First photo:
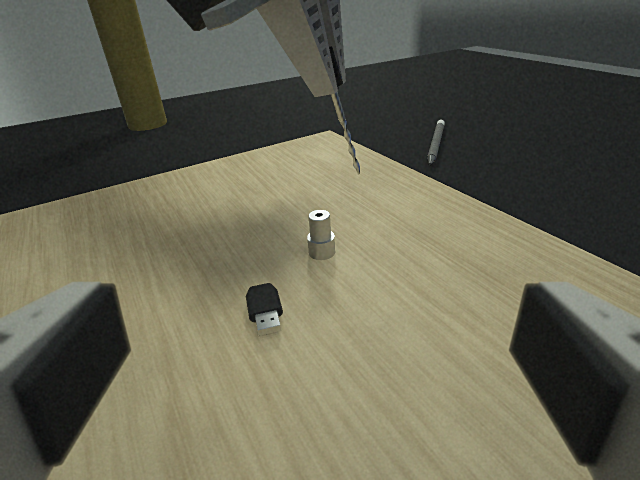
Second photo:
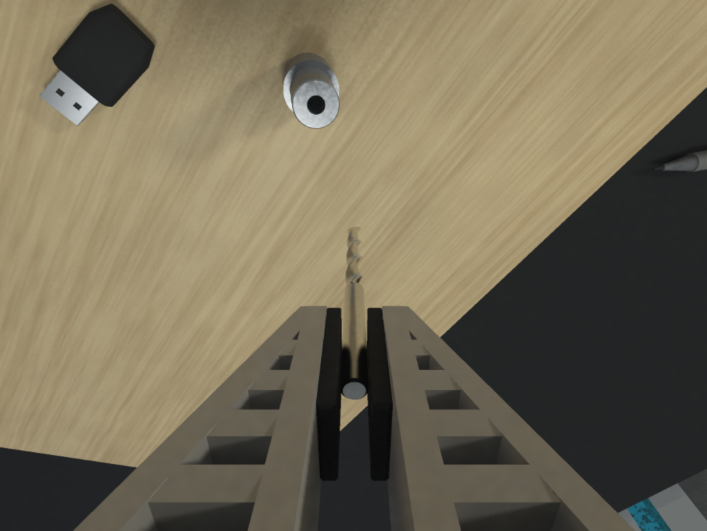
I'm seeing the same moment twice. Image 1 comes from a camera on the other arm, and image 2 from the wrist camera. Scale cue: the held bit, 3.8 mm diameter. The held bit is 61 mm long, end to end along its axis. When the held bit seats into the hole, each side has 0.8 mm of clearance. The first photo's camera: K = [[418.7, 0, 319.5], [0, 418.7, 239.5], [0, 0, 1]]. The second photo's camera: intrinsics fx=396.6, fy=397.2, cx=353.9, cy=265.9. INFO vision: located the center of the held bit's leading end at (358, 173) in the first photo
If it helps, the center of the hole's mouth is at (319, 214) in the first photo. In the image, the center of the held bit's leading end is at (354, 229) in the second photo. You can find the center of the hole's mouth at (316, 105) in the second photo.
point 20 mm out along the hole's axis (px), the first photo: (316, 186)
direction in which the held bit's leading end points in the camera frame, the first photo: [0.31, 0.76, 0.57]
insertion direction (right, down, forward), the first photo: [0.07, 0.84, 0.54]
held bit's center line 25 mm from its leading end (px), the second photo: (354, 270)
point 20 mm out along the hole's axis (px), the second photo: (323, 127)
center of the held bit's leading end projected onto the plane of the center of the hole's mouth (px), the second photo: (339, 183)
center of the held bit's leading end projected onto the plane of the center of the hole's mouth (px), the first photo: (359, 215)
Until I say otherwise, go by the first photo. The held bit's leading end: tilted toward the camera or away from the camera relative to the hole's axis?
away
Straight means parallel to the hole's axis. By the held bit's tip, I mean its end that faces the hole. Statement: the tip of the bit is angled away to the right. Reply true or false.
true
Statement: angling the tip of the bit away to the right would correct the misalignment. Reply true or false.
false
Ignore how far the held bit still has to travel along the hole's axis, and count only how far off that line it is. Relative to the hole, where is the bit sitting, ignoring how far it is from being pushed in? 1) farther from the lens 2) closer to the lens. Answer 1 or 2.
2
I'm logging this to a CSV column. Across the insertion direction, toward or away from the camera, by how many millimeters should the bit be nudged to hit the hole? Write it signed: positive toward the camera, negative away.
-4
